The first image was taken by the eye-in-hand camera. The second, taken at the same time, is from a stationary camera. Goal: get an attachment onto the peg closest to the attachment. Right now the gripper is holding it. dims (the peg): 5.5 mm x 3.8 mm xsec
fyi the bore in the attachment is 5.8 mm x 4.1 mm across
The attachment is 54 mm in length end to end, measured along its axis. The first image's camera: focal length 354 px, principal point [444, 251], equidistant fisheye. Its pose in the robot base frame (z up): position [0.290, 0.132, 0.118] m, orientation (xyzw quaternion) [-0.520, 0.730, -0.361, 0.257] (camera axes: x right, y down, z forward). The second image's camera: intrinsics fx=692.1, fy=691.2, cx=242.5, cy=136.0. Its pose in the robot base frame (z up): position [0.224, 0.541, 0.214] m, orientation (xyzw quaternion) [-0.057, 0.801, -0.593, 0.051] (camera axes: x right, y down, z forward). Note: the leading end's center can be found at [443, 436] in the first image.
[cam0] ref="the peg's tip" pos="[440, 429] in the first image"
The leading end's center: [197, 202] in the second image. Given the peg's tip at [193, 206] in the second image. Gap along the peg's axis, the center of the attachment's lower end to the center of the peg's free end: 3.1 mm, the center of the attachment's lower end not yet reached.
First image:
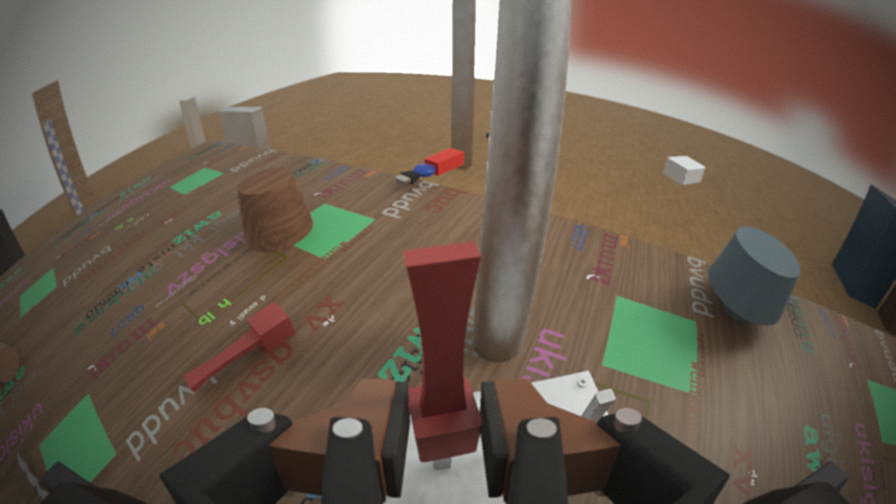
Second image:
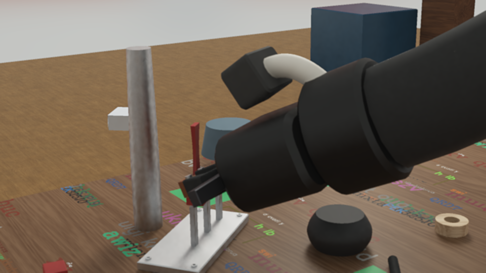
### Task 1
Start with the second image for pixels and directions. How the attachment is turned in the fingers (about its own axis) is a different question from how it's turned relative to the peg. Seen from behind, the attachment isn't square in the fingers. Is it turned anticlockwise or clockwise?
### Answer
anticlockwise
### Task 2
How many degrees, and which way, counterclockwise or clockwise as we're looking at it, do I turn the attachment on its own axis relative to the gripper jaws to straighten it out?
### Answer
12 degrees clockwise
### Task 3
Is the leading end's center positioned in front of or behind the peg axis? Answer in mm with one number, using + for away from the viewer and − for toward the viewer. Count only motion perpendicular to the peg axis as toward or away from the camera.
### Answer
-1.2
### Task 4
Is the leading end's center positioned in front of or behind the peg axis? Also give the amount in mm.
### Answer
1.2 mm in front
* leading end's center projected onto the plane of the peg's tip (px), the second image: [197, 206]
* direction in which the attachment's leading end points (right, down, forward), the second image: [0.01, 0.96, 0.29]
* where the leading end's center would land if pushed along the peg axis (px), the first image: [443, 440]
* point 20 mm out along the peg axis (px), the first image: [440, 390]
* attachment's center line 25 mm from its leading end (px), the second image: [196, 167]
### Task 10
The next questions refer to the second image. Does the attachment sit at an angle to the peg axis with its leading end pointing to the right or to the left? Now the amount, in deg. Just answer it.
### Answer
0°
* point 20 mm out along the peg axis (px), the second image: [192, 178]
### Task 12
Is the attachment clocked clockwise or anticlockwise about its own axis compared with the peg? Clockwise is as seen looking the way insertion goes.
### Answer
anticlockwise
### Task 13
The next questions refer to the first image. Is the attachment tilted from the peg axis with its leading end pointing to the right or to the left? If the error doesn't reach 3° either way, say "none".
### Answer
none
